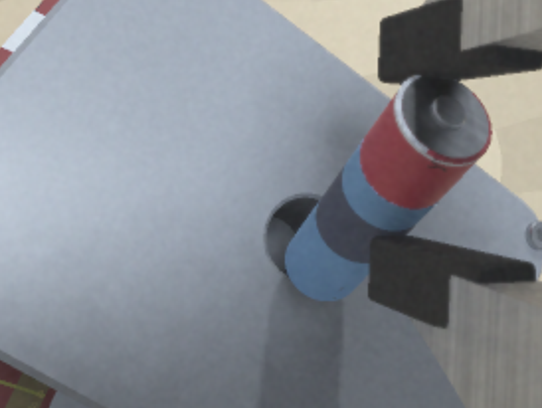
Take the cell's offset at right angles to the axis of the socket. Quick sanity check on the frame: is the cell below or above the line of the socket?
Below
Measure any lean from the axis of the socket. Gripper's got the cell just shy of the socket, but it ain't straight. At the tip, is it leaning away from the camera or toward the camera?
Toward
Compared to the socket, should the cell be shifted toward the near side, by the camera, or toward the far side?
Toward the far side, 1 mm.
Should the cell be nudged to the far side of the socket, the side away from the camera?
Yes
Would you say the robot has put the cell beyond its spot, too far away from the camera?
No
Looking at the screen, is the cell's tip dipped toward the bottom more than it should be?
Yes
